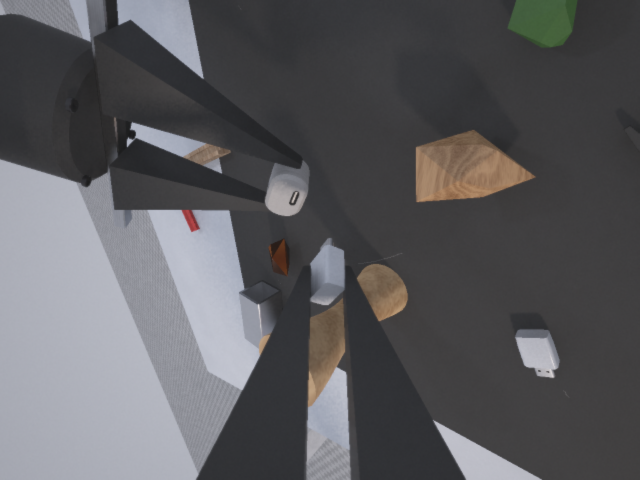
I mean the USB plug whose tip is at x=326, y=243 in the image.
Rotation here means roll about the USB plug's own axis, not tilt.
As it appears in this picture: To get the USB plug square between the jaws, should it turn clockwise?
no
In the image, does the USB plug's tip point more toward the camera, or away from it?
away
